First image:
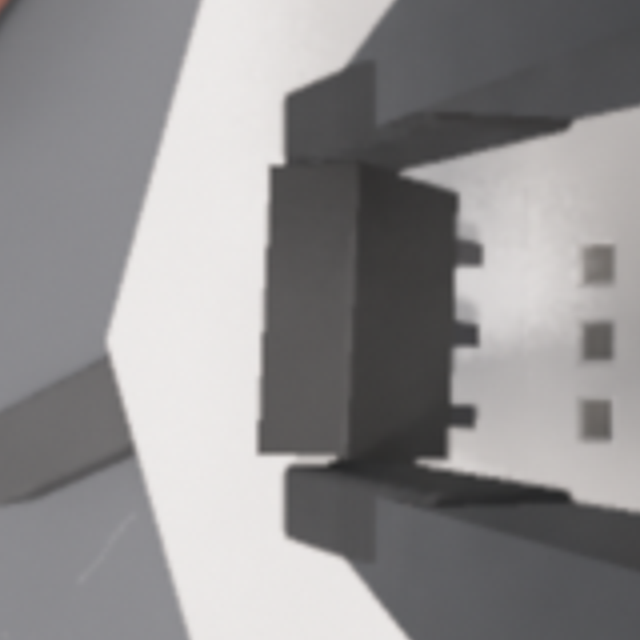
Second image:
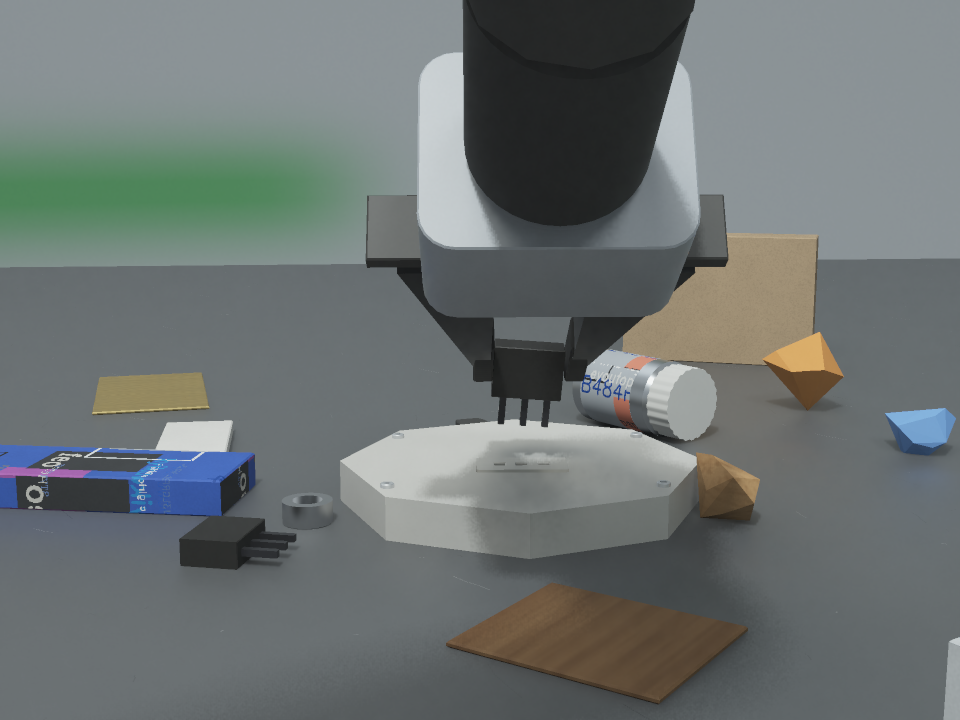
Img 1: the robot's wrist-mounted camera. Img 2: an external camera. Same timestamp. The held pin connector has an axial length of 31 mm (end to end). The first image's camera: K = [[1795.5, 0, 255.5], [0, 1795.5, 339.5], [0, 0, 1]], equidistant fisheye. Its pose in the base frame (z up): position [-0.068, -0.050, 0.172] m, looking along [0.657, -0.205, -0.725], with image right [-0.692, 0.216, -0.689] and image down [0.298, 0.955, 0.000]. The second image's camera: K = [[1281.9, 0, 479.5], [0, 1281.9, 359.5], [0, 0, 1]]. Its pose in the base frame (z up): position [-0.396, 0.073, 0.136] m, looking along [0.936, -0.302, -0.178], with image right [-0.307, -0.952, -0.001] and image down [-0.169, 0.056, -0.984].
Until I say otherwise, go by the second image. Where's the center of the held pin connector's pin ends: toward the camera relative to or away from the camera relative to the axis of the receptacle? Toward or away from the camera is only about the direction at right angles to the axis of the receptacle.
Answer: away

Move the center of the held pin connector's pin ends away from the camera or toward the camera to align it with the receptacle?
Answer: toward

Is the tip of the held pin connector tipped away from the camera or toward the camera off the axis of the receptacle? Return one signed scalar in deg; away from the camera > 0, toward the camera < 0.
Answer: 10
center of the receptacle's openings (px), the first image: (595, 341)
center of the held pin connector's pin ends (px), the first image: (469, 336)
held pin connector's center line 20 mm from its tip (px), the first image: (369, 319)
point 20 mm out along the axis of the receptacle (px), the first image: (480, 341)
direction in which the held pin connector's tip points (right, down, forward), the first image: [0.55, 0.07, 0.83]
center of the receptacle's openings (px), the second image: (521, 463)
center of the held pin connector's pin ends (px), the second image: (522, 424)
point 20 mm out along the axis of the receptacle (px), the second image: (522, 409)
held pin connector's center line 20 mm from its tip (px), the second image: (527, 373)
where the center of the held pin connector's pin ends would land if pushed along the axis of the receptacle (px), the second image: (522, 458)
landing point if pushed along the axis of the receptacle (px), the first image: (543, 336)
